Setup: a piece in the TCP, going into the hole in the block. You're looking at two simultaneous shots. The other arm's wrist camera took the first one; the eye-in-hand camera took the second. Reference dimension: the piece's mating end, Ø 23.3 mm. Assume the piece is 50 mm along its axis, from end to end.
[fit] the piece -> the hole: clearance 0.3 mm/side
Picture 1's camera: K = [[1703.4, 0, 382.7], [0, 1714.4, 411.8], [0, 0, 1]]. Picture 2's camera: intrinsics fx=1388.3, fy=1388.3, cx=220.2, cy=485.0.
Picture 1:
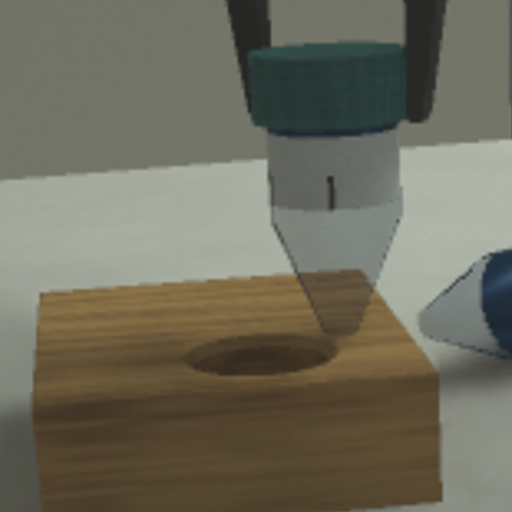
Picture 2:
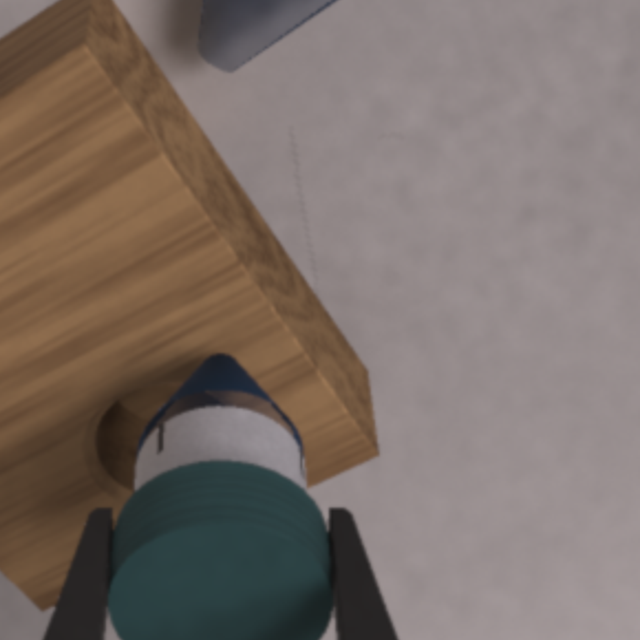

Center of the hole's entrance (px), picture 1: [261, 354]
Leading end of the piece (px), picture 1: [341, 333]
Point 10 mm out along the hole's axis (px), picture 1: [258, 298]
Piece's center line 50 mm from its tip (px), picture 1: [328, 52]
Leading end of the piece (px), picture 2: [220, 368]
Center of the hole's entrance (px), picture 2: [169, 451]
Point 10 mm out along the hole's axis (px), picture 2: [167, 492]
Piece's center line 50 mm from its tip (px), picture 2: [220, 605]
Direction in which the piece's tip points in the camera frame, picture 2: [0.00, -0.65, 0.76]
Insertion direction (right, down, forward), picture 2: [0.00, -0.65, 0.76]
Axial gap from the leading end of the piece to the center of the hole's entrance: 0.1 mm
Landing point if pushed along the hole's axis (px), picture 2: [220, 368]
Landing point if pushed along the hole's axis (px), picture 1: [341, 333]
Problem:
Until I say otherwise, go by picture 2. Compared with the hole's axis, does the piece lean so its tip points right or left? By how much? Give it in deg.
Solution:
0°
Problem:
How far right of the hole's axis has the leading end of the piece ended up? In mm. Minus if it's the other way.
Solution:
7.7
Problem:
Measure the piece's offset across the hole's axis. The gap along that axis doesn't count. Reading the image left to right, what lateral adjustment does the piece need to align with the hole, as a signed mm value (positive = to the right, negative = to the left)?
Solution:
-7.7 mm
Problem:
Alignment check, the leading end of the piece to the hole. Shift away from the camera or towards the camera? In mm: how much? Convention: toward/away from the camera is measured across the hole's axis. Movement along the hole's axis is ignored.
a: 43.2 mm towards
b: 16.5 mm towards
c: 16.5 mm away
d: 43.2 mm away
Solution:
c
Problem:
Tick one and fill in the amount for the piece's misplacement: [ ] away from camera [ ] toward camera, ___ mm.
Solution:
Toward camera, 16.5 mm
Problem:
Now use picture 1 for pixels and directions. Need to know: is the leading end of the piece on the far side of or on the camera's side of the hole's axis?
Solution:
Far side
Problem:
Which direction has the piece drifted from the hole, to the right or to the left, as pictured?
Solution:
It has drifted to the right.
